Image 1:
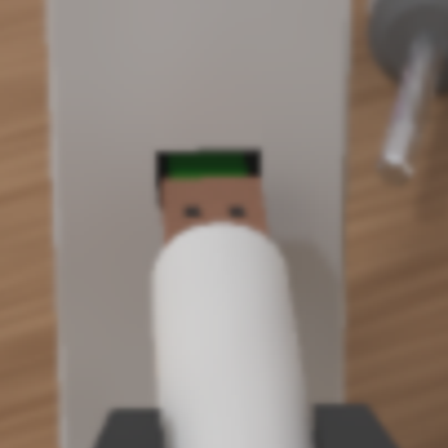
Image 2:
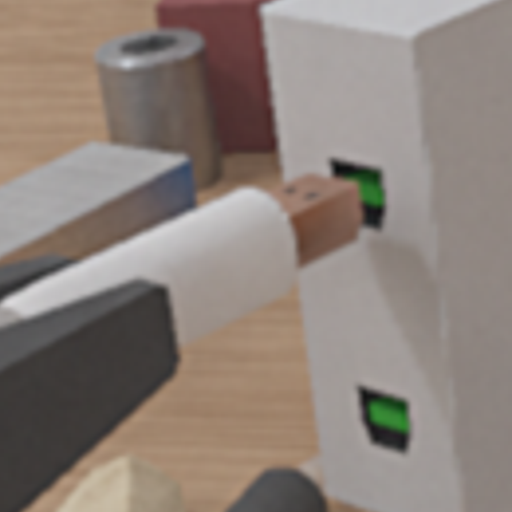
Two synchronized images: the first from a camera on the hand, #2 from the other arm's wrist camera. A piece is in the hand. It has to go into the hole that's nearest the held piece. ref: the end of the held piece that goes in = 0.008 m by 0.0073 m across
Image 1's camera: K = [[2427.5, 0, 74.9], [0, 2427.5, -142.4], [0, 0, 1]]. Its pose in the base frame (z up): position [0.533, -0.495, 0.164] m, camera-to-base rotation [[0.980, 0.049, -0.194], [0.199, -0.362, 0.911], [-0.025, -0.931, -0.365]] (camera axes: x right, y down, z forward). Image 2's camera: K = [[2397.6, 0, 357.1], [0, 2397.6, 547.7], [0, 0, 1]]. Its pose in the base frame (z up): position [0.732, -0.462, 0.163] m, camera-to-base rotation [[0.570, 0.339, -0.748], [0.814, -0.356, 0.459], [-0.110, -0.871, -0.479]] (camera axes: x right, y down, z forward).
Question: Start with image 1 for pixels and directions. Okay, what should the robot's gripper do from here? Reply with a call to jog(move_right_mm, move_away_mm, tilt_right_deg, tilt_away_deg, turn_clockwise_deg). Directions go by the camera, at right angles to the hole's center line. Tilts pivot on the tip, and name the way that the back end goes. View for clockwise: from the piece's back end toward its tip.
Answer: jog(0.0, -0.2, 0, 0, 0)
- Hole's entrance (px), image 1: [208, 192]
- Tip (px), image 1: [211, 216]
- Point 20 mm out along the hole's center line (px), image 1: [222, 322]
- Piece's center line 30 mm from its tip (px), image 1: [233, 428]
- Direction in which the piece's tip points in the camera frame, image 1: [0.00, -0.36, 0.93]
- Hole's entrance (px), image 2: [359, 195]
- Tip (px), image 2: [338, 206]
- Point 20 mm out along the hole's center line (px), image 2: [238, 253]
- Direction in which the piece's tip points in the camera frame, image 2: [0.68, -0.42, 0.60]
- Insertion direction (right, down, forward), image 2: [0.68, -0.42, 0.60]
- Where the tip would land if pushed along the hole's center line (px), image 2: [359, 196]
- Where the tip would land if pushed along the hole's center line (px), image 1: [209, 194]
